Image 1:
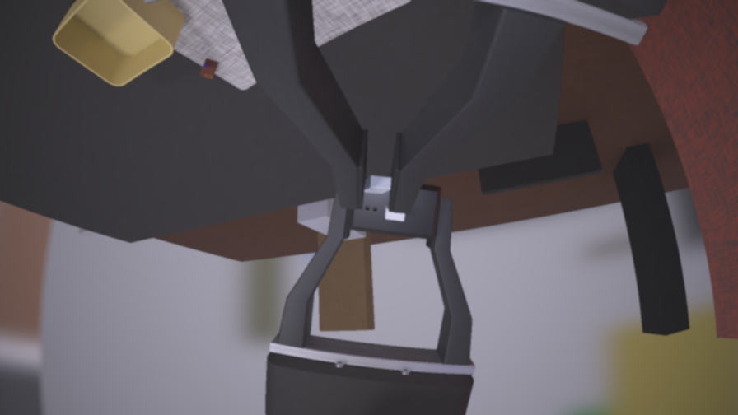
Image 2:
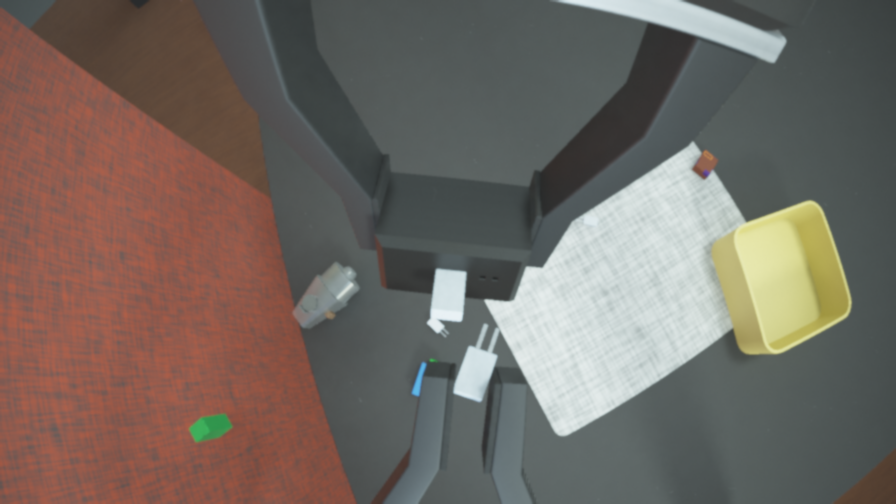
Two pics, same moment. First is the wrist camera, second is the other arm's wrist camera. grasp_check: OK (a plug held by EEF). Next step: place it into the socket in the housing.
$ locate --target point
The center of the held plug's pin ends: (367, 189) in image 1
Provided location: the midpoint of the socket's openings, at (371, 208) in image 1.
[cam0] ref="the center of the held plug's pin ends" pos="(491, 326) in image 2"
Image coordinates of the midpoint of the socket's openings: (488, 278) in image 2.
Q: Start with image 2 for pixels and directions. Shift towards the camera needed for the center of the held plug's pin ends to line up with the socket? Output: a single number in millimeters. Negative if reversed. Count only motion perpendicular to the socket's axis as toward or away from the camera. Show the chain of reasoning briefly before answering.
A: Tip at (491, 326), socket at (488, 278)
Gap along the axis ≈ 10.2 mm
Pushed straight in, it lands at (493, 296)
Its miss has a component of 17.4 px away from the camera
Scale that way ≈ 1.92 px/mm
Offset = 17.4 / 1.92 = 9.1 mm
Answer: 9.1
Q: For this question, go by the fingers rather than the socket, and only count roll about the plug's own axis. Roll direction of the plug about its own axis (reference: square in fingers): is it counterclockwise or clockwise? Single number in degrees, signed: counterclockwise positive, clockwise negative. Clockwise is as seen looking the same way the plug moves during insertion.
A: 2
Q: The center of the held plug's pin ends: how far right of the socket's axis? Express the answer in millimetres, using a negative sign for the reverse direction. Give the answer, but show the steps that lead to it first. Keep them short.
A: Tip at (491, 326), socket at (488, 278)
Gap along the axis ≈ 10.2 mm
Pushed straight in, it lands at (493, 296)
Its miss has a component of 4.9 px right
Scale that way ≈ 3.51 px/mm
Offset = 4.9 / 3.51 = 1.4 mm
Answer: 1.4
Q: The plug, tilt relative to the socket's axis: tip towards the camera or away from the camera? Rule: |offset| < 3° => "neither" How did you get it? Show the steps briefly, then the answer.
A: If it were straight, the plug would be seen about 62° from end-on
It's seen about 74° from end-on
Its rear end leans 74 - 62 = 12° away from the camera, so its tip points towards the camera
Answer: Towards
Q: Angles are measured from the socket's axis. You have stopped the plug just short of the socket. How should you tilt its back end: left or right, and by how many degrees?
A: Right, 16°
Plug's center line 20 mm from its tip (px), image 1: (380, 182)
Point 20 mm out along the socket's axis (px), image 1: (370, 213)
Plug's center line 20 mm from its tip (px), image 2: (468, 393)
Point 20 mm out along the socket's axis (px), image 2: (485, 344)
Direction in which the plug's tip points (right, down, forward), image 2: [0.35, -0.85, 0.40]
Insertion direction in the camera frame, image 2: [0.09, -0.79, 0.61]
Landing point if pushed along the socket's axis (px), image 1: (368, 188)
